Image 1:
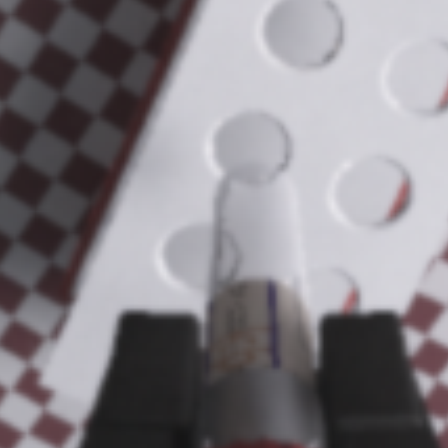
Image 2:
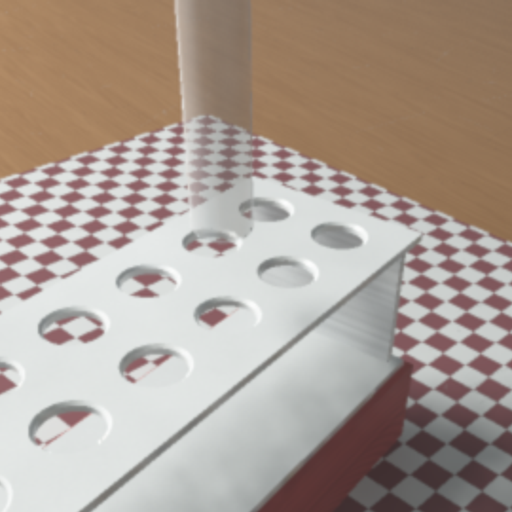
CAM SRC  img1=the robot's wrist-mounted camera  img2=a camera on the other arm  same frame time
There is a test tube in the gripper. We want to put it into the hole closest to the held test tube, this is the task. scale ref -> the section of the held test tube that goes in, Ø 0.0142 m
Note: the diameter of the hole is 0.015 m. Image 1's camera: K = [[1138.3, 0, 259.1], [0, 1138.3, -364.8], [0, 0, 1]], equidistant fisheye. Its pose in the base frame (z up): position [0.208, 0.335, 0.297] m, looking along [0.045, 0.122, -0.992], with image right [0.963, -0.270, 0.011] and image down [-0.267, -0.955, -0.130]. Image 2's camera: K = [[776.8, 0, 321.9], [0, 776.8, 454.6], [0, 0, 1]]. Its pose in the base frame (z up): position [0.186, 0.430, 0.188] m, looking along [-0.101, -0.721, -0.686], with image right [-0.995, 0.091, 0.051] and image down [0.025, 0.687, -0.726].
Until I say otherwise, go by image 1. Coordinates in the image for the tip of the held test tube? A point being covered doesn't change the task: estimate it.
(255, 196)

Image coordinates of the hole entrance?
(248, 149)

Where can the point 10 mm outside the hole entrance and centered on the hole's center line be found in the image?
(248, 165)

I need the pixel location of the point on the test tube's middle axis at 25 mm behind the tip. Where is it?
(256, 250)

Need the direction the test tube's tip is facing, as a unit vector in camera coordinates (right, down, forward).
[-0.01, 0.13, 0.99]

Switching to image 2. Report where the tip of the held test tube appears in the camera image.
(222, 229)

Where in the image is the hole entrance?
(227, 314)

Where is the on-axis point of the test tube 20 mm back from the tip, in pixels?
(218, 142)

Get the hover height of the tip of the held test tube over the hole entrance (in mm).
21.6

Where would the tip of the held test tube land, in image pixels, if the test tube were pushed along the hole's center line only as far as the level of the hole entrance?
(225, 309)

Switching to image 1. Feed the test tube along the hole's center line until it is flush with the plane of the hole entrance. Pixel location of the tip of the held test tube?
(254, 158)

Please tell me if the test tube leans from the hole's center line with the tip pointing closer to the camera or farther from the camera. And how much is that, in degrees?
0.0°

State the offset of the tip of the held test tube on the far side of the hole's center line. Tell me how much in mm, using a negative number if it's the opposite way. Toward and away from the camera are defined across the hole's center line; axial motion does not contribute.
1.9

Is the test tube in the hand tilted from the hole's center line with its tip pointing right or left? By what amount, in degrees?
0.0°

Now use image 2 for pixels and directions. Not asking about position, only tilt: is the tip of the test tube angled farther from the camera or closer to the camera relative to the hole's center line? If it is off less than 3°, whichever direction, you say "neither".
neither
